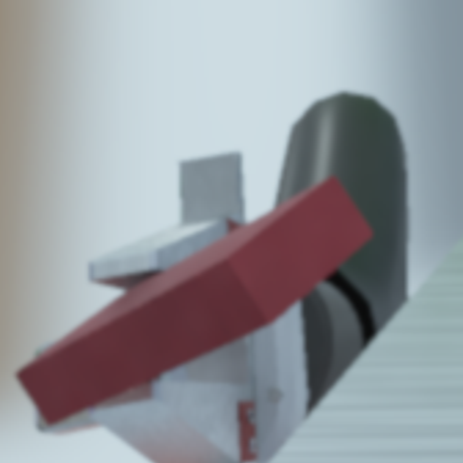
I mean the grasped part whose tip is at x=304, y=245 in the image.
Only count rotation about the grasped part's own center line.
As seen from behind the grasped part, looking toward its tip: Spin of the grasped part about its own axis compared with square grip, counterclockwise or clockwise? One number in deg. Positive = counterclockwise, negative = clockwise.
-32

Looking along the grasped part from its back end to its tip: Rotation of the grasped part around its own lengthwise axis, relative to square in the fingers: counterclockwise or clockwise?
clockwise
